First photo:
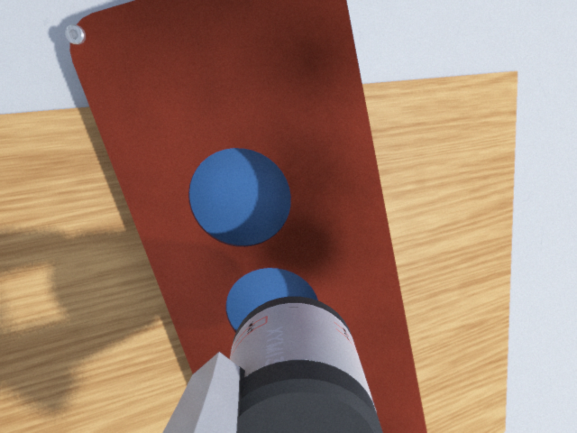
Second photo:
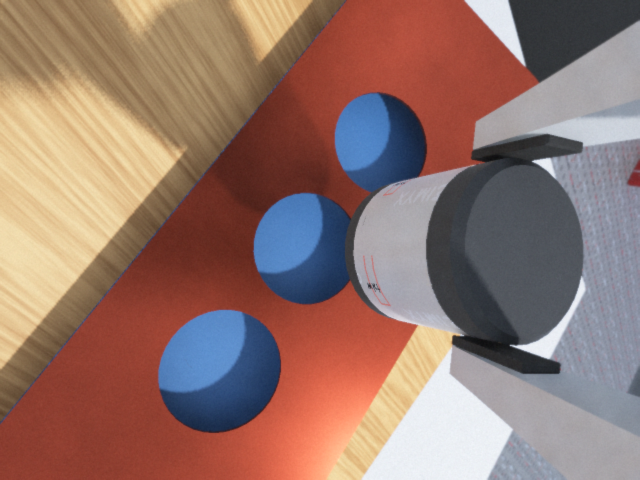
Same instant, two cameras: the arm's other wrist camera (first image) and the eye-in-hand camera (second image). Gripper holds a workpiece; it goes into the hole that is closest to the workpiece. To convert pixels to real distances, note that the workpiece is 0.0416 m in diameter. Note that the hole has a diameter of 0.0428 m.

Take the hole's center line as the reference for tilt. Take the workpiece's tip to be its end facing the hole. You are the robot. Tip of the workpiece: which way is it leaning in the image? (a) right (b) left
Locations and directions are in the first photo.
b

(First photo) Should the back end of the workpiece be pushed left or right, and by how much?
Left, 4°

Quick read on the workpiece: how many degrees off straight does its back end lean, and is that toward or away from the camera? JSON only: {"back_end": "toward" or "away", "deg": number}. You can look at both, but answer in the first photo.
{"back_end": "toward", "deg": 5}

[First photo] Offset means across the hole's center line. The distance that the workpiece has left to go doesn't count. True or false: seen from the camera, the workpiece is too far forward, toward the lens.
True

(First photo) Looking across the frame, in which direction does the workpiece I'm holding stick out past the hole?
To the right.

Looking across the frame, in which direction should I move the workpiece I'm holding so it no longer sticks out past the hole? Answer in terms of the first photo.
To the left.

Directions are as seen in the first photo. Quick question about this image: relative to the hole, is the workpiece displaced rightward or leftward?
It's displaced rightward.
